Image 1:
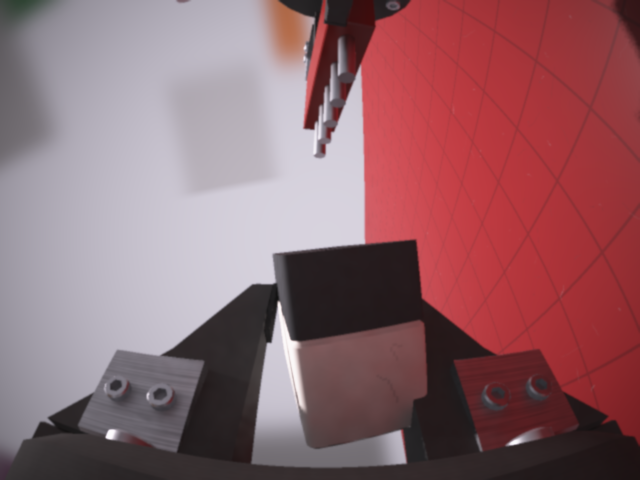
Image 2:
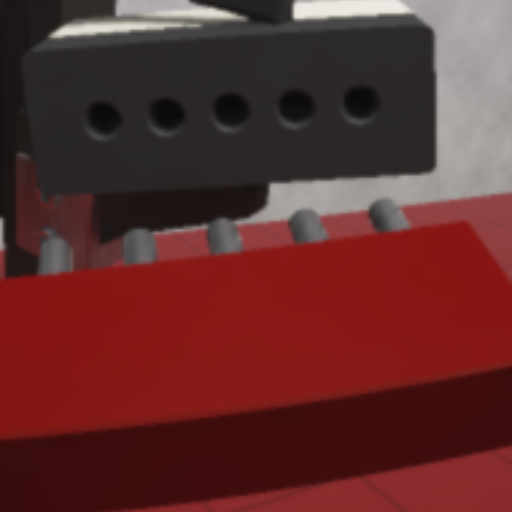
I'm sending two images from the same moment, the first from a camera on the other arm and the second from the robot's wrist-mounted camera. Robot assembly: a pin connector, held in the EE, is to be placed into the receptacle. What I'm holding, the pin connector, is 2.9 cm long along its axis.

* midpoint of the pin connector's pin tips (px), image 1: (330, 123)
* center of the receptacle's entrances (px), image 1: (320, 248)
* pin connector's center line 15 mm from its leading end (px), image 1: (332, 72)
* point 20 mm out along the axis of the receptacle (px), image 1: (310, 153)
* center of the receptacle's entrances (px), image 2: (230, 112)
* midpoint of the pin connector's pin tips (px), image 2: (222, 232)
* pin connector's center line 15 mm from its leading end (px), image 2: (246, 327)
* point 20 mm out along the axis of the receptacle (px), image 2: (223, 161)
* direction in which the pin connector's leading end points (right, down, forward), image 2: [-0.14, -0.44, 0.89]
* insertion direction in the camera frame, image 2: [0.03, -0.29, 0.96]
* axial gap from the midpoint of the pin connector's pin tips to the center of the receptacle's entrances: 27 mm
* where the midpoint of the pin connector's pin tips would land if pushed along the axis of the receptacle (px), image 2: (231, 152)
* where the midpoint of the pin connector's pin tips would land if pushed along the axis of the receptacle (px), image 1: (345, 246)
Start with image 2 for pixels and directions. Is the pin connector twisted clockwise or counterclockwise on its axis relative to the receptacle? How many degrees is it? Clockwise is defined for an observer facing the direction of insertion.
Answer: 0 deg
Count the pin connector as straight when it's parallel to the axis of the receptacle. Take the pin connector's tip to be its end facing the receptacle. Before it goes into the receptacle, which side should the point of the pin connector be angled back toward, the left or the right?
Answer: It should be angled back toward the right.
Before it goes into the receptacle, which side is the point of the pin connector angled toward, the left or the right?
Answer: It's angled toward the left.
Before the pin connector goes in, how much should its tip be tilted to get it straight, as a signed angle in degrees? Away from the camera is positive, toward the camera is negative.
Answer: +8°
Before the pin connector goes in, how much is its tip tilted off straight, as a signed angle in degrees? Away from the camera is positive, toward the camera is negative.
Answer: -8°
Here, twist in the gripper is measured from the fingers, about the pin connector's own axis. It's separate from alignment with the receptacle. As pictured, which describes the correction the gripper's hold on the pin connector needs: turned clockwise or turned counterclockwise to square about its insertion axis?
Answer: It needs to be turned clockwise.
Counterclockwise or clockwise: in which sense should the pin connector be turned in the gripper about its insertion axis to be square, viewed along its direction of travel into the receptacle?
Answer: Clockwise
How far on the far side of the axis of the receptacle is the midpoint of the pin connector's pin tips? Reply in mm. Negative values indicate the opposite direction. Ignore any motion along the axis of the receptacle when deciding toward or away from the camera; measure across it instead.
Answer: 5
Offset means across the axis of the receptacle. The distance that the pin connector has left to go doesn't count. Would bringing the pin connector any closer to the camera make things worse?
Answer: No
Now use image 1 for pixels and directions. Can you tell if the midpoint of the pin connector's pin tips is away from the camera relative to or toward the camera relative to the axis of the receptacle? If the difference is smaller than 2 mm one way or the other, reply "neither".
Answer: neither
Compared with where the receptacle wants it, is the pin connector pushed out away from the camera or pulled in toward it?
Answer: Pushed out
